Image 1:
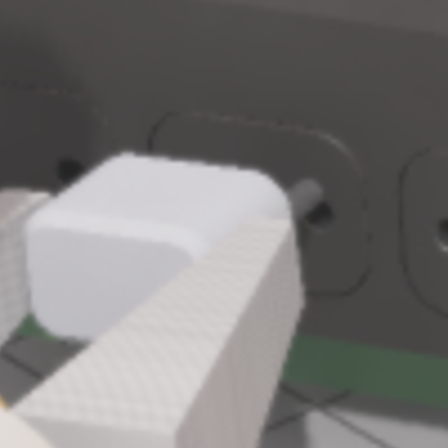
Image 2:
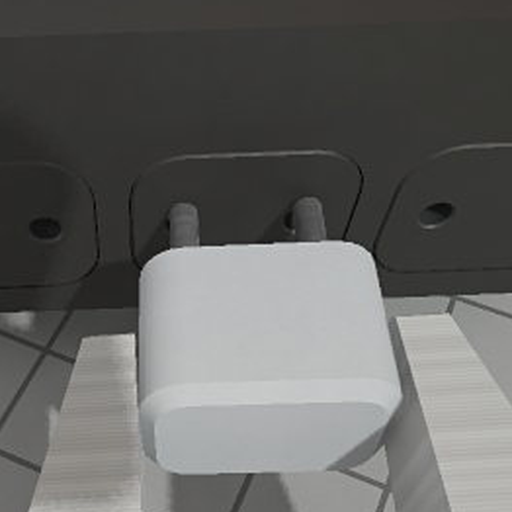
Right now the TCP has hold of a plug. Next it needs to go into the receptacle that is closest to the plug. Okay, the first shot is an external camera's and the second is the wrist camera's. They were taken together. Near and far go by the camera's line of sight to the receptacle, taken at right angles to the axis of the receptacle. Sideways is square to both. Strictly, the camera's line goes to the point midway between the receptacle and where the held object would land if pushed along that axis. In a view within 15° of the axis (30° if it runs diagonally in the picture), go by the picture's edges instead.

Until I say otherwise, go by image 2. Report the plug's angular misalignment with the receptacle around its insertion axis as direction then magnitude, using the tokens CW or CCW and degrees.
CCW 3

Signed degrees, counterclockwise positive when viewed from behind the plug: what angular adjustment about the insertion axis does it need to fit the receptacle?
-3

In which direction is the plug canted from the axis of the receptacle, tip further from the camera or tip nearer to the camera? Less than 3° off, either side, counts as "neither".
Further

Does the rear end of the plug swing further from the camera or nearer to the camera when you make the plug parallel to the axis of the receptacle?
Further

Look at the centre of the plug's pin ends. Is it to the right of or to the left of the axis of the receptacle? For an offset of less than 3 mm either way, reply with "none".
none

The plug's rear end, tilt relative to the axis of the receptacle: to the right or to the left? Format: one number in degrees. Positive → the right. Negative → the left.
-1

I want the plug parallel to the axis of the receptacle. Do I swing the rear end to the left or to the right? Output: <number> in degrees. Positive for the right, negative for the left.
1

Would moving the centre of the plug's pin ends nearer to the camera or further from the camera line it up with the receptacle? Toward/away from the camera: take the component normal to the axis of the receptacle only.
Further
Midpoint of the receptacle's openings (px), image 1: [258, 205]
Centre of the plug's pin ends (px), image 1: [255, 184]
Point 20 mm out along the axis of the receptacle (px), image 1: [200, 265]
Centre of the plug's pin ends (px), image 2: [244, 208]
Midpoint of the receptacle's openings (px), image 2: [240, 223]
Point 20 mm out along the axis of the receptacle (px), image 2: [254, 326]
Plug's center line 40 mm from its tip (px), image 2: [265, 427]
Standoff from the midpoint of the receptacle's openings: 1 mm
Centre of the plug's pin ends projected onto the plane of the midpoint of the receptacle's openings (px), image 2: [244, 205]
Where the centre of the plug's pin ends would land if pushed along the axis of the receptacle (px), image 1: [256, 182]

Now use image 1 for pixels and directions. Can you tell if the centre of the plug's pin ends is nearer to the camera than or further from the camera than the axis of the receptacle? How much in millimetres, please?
Nearer, 3 mm

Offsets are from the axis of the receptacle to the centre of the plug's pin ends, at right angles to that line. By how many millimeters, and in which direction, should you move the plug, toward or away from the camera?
3 mm away from the camera
